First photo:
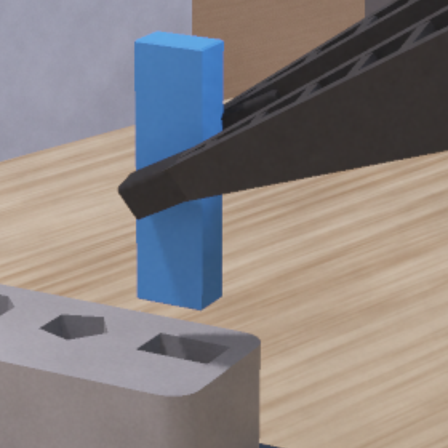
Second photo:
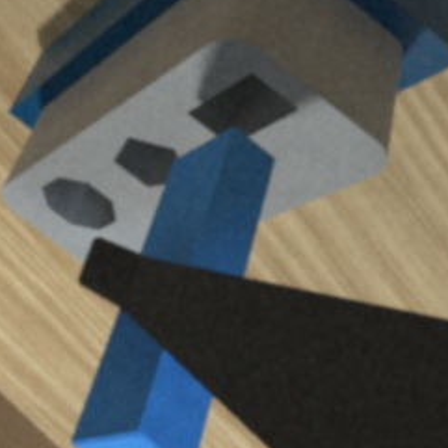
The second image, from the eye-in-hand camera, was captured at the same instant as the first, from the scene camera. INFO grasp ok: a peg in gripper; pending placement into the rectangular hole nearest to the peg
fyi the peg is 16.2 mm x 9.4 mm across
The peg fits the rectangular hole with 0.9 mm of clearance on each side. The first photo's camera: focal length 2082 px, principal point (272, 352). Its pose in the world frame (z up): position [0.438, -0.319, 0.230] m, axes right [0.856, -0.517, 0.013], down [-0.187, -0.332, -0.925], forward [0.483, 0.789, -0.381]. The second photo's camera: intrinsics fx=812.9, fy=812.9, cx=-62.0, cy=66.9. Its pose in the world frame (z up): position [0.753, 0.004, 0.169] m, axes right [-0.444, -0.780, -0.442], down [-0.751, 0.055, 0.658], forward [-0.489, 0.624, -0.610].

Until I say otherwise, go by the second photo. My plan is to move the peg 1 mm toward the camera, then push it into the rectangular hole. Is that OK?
Yes. It's already straight, so go ahead.

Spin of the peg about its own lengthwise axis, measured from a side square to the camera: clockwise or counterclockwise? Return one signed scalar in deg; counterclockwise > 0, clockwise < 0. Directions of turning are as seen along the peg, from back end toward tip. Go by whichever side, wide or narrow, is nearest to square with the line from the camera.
-31

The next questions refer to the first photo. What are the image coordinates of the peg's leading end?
(179, 298)

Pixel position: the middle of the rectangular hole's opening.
(183, 348)

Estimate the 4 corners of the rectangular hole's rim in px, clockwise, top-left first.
(135, 349), (160, 332), (231, 347), (207, 364)

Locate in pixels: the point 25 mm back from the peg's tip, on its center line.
(179, 190)

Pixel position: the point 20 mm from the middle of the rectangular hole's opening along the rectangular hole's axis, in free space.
(183, 263)

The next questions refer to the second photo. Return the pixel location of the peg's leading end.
(223, 157)

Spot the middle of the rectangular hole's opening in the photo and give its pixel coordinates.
(240, 111)

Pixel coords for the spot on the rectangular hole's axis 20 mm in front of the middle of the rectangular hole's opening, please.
(216, 190)

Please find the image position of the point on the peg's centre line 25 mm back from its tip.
(188, 267)

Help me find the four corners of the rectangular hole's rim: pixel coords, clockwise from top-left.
(186, 112), (252, 72), (299, 109), (230, 146)

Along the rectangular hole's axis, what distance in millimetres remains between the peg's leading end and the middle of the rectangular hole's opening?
12 mm

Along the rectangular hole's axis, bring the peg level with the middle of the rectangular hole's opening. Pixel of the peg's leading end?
(237, 113)

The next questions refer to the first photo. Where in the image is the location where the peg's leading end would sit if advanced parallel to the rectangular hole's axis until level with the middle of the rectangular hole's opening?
(179, 347)
